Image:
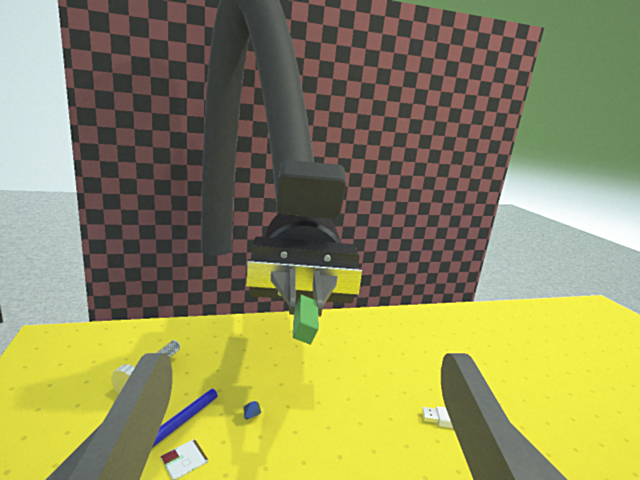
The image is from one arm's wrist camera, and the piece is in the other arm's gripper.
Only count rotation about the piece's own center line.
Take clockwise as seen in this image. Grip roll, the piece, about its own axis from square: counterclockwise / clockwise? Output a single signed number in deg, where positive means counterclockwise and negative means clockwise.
-18
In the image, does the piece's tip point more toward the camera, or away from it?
toward
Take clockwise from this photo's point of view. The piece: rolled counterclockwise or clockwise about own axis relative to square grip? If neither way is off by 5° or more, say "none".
clockwise
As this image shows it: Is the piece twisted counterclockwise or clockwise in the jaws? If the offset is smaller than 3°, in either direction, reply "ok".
clockwise
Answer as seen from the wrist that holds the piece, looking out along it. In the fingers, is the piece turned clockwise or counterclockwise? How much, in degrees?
18° counterclockwise
